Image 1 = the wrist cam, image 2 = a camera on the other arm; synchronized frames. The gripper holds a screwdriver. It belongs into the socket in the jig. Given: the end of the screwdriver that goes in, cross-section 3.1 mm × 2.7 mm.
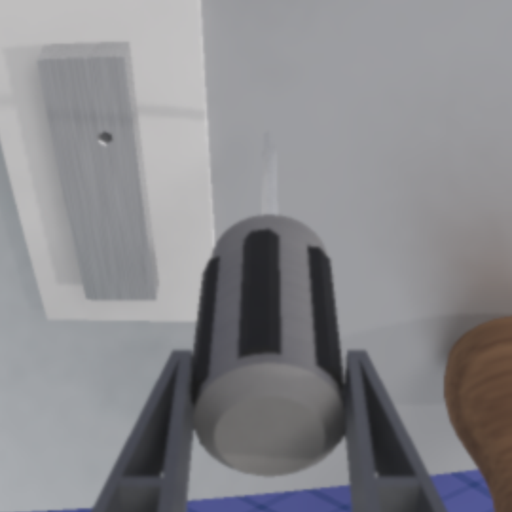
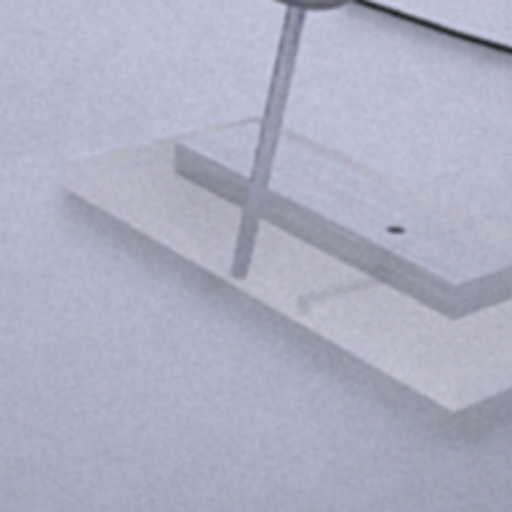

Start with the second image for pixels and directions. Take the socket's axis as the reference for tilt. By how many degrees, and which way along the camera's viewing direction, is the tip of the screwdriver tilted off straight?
10° away from the camera
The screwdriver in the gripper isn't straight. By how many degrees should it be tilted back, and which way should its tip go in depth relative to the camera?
10°, tip toward the camera
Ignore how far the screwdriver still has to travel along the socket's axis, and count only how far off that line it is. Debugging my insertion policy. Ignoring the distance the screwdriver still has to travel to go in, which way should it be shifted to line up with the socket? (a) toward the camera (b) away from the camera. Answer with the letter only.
b
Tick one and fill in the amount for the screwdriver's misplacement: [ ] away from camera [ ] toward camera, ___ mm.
Toward camera, 29 mm
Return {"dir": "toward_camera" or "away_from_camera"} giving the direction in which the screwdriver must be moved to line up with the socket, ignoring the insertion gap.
{"dir": "away_from_camera"}
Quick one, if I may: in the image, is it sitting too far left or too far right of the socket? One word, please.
left
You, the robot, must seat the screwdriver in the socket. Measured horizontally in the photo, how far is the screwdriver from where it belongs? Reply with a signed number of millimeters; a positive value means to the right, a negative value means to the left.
-27 mm
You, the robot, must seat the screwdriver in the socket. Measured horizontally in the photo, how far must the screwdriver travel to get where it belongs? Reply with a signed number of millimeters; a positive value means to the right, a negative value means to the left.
+27 mm
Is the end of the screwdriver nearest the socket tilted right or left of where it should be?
left
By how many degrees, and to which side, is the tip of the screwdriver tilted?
8° to the left
